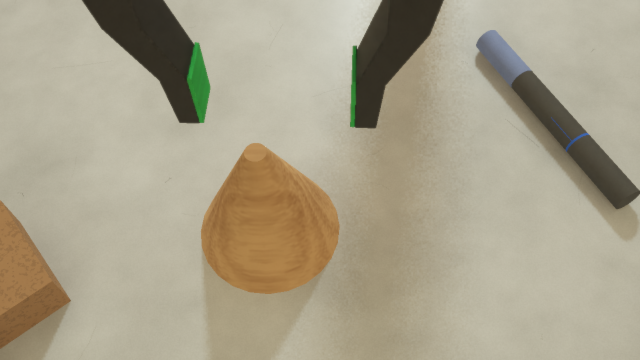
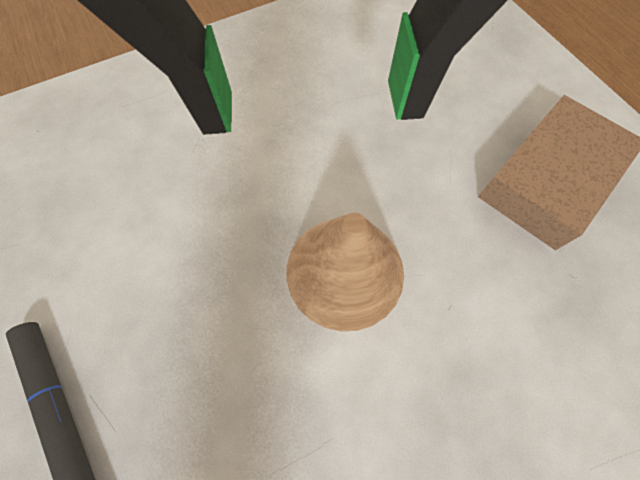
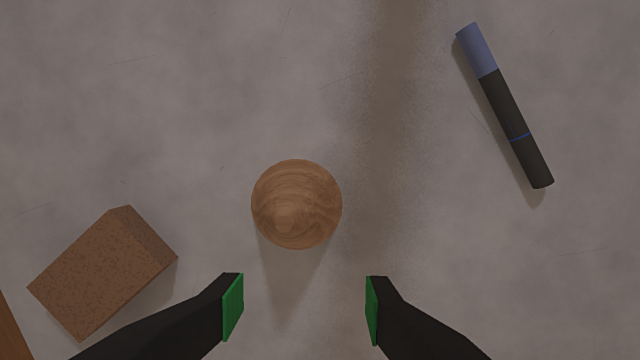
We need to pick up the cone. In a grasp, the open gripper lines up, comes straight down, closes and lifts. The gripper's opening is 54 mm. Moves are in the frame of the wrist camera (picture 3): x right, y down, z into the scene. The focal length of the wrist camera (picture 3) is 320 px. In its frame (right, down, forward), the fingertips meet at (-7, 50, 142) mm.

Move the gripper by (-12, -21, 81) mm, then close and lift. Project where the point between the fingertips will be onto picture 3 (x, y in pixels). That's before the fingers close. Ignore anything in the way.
(292, 221)

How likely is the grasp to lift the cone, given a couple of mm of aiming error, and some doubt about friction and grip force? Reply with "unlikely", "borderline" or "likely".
likely

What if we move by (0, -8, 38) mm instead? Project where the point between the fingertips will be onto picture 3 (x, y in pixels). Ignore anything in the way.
(307, 254)

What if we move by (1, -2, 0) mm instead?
(307, 288)

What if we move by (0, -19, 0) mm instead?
(304, 250)

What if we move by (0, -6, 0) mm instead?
(304, 279)

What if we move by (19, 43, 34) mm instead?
(341, 348)

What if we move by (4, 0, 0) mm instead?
(312, 293)

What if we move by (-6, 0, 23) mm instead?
(294, 277)
